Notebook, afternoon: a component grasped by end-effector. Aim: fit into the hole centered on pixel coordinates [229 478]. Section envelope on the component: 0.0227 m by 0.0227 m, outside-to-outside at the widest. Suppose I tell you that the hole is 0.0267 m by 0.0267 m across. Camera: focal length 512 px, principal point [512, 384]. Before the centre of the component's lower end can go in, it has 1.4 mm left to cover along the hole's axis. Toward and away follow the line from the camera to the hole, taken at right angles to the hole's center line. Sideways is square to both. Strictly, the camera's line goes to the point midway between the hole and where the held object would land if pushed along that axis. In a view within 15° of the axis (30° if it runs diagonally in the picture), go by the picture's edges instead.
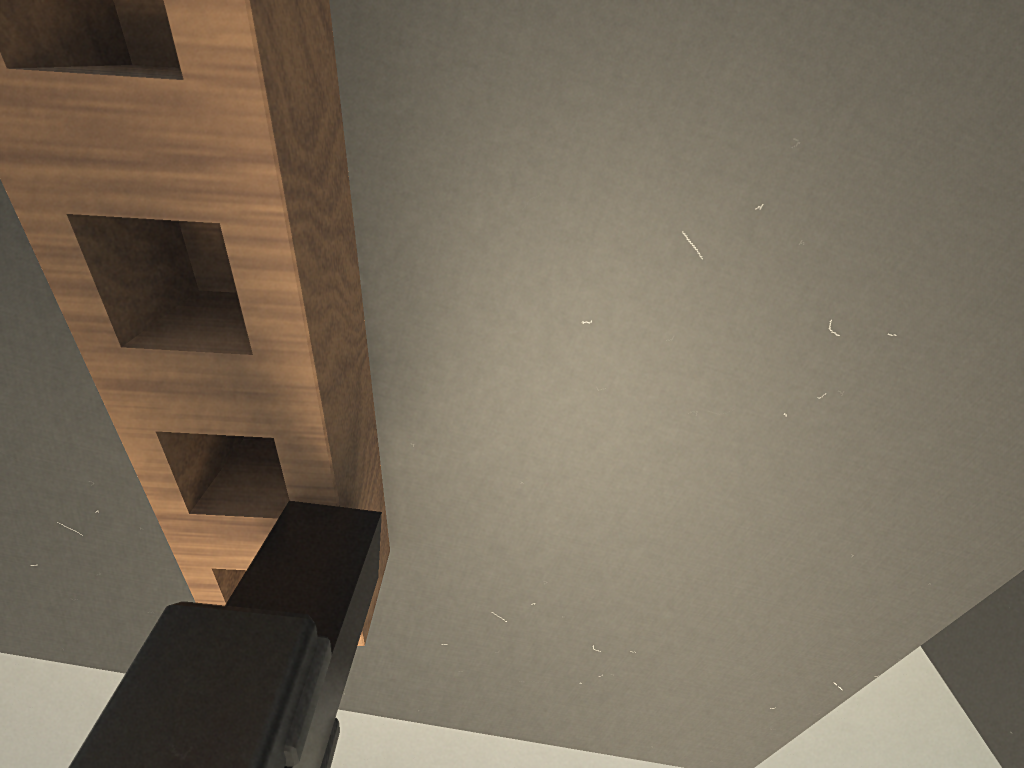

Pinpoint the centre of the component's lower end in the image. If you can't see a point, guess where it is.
[336, 538]

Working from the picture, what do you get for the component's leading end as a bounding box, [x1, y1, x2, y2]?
[294, 501, 379, 572]

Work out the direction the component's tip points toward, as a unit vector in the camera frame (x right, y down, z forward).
[0.00, -0.44, 0.90]

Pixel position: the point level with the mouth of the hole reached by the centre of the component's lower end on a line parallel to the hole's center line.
[338, 534]

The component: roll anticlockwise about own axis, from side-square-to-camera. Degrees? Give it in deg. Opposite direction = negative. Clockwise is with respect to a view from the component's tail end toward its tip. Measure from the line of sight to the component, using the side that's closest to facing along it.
17

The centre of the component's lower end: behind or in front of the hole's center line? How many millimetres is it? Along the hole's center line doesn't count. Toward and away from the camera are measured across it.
Behind, 5 mm

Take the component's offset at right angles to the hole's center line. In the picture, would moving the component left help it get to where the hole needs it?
Yes

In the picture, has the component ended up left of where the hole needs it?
No

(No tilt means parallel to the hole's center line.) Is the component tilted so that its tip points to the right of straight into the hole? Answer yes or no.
yes

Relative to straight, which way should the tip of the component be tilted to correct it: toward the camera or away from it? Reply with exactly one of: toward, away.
toward

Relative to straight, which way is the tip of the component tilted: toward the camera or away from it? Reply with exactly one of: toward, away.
away

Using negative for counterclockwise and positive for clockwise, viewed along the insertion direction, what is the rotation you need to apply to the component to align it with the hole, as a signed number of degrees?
-6°

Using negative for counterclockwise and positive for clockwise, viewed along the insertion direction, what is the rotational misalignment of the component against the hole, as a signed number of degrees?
+6°
